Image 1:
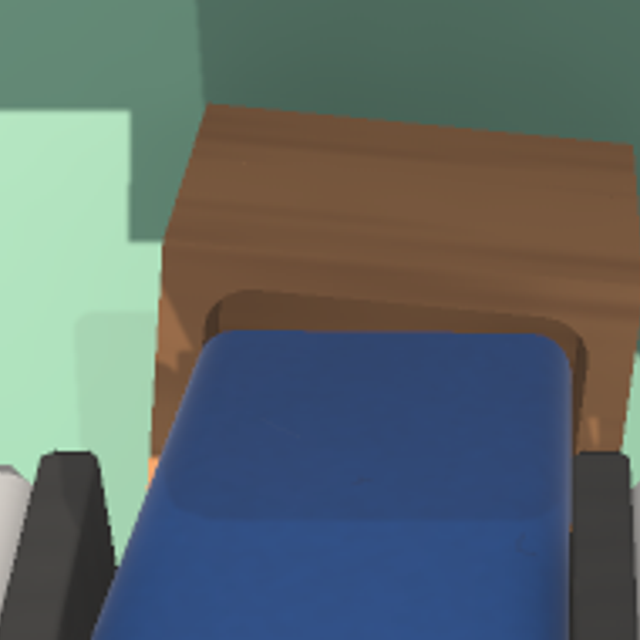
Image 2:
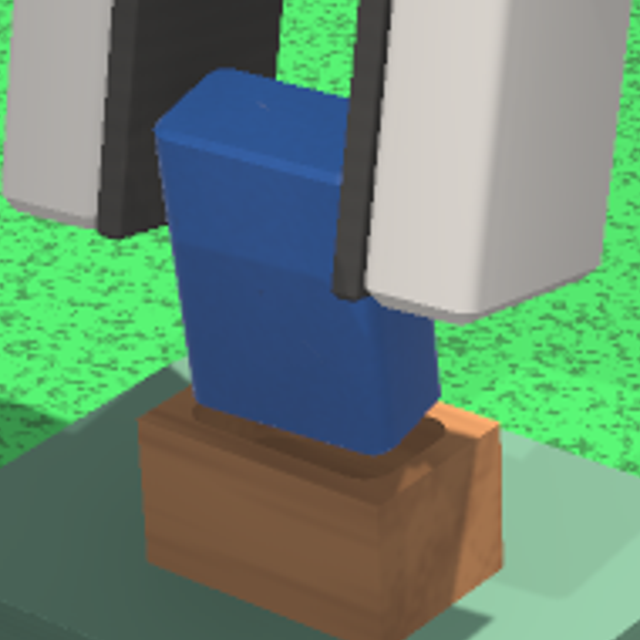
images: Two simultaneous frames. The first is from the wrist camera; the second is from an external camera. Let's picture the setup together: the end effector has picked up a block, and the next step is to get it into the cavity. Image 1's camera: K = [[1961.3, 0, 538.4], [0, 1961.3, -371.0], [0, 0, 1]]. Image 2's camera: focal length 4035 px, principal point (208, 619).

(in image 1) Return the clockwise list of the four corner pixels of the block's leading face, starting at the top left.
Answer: (210, 335), (559, 339), (558, 508), (214, 503)
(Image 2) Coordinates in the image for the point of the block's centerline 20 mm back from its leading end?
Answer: (287, 162)
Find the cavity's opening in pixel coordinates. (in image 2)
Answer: (317, 420)
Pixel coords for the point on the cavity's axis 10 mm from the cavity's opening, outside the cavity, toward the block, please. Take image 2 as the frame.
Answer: (312, 295)
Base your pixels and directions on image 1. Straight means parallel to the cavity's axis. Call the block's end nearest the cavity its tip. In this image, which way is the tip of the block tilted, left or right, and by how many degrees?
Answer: Right, 2 degrees
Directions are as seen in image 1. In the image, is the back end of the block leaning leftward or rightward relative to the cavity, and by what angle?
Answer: Leftward, 2°
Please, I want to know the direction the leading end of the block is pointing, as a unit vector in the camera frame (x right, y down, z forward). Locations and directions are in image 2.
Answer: [0.12, 0.76, 0.64]
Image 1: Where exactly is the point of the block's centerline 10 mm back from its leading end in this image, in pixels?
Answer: (360, 556)
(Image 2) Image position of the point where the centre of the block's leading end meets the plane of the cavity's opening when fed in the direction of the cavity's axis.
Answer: (318, 421)
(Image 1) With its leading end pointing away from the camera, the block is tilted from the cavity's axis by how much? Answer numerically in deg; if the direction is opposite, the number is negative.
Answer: +8
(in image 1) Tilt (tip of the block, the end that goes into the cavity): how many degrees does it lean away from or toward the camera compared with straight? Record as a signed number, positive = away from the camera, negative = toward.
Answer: 8°
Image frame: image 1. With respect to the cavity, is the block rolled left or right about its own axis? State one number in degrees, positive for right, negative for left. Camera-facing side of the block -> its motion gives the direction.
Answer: -6
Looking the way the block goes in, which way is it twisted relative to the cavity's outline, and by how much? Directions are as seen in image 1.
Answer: Counterclockwise, 6°
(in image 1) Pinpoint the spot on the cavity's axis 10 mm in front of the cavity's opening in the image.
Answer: (372, 557)
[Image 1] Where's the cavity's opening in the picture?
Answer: (391, 397)
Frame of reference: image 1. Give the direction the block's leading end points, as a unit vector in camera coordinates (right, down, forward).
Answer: [0.02, -0.14, 0.99]
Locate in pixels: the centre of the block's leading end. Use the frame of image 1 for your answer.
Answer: (385, 421)
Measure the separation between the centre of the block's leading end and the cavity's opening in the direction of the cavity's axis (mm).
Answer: 2 mm
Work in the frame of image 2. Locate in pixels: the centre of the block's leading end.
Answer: (317, 399)
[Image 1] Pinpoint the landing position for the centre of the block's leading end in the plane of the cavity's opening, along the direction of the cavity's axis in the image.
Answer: (388, 395)
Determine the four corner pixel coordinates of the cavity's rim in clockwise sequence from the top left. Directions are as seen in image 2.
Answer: (178, 414), (266, 358), (459, 426), (371, 485)
